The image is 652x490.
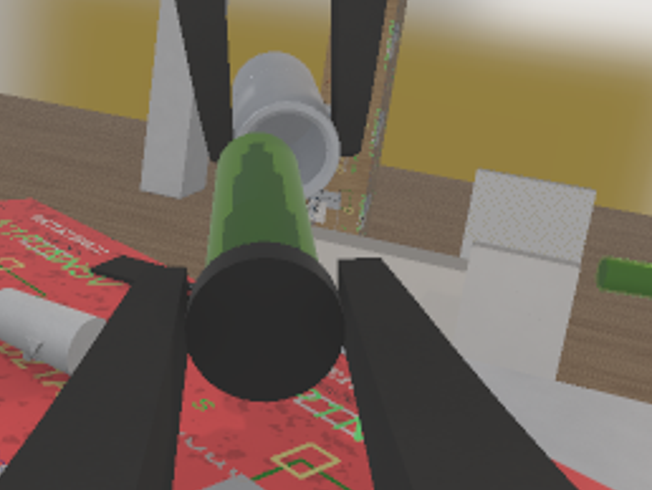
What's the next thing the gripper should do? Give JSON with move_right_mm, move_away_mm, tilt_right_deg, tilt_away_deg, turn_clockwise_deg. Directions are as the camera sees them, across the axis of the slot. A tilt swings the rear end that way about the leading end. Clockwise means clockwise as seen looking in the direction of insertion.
{"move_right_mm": 8.6, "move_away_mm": 0.3, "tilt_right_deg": 1, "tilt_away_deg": 3, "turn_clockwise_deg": 0}
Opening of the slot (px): (287, 153)
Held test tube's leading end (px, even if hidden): (257, 170)
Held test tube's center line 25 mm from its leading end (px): (258, 201)
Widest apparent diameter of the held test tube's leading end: 73 px
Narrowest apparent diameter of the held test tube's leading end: 69 px
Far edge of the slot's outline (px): (293, 190)
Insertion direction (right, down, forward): [-0.04, -0.35, 0.94]
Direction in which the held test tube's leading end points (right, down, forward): [-0.01, -0.30, 0.95]
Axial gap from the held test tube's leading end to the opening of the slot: 10.9 mm
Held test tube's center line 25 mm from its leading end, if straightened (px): (261, 206)
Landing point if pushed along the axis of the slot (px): (256, 157)
